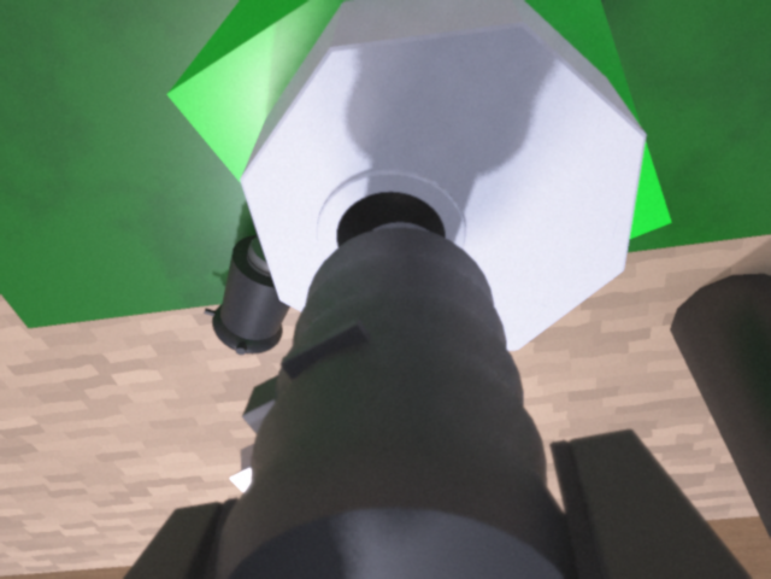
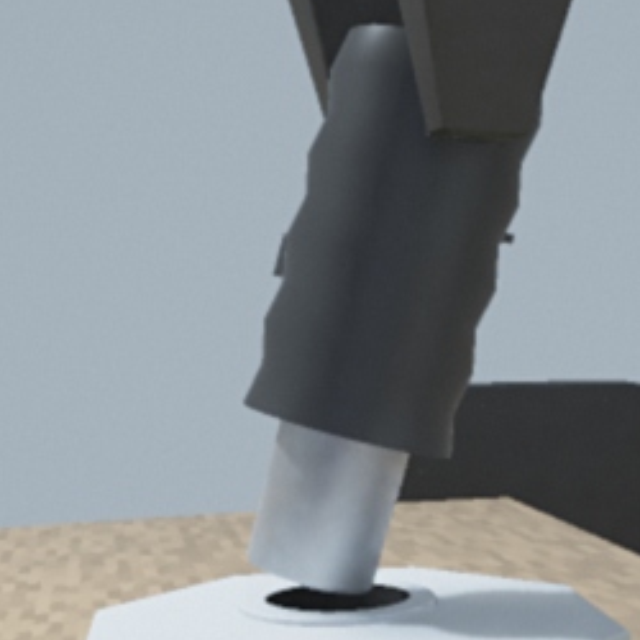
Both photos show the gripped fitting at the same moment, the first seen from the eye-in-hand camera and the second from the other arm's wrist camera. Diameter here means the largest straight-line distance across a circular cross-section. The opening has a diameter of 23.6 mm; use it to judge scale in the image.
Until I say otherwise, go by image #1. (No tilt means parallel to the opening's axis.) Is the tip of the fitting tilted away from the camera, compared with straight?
Yes

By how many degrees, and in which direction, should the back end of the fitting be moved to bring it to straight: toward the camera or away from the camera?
16°, away from the camera

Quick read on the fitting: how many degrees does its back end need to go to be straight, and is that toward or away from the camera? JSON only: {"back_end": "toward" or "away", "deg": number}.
{"back_end": "away", "deg": 16}

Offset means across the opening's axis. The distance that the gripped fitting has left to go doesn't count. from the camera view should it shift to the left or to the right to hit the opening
to the left

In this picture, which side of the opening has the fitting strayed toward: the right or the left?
It has strayed toward the right.

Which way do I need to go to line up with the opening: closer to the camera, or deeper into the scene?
Closer to the camera.

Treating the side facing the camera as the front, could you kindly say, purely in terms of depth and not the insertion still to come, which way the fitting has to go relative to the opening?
Toward the front

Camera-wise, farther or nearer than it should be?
Farther
